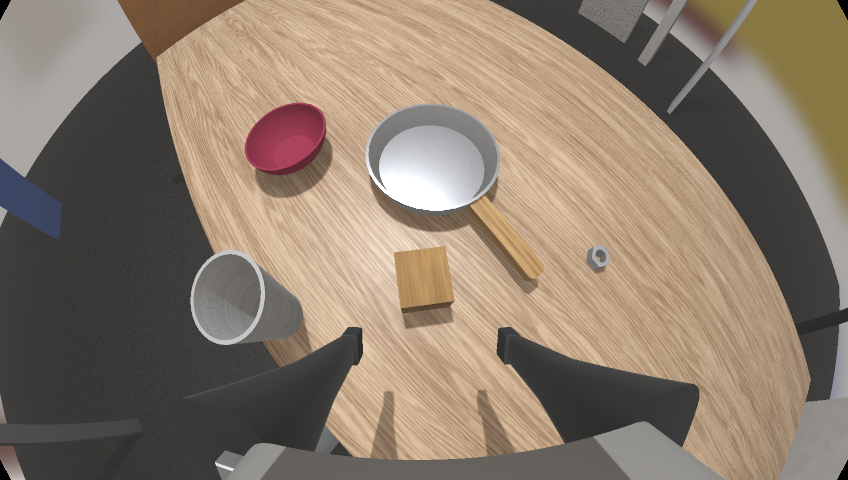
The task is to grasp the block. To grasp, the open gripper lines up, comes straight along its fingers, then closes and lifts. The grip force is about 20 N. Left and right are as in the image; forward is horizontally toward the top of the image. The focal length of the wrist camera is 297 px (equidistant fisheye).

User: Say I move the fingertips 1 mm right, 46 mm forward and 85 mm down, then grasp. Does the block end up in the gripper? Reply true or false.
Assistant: false

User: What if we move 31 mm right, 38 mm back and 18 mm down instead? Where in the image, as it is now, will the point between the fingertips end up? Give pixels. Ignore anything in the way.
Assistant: (477, 400)

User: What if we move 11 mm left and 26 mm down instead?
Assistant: (411, 343)

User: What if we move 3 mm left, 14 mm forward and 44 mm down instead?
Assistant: (423, 324)

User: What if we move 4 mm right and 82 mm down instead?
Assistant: (429, 344)
